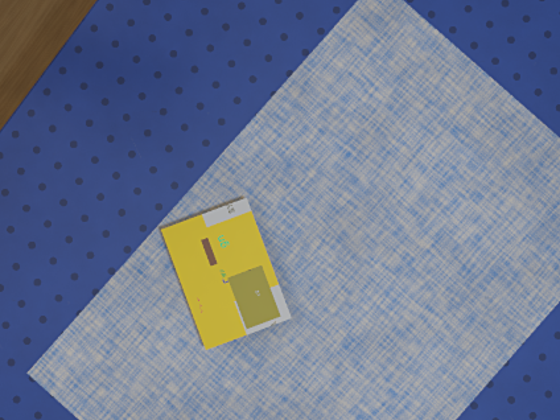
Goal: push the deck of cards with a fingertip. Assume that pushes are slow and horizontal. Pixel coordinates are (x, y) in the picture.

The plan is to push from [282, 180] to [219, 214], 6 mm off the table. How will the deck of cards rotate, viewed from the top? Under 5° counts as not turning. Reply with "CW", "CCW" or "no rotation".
CCW

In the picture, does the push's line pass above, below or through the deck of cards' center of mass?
Above it

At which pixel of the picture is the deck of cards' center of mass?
[226, 273]

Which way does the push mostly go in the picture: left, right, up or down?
left
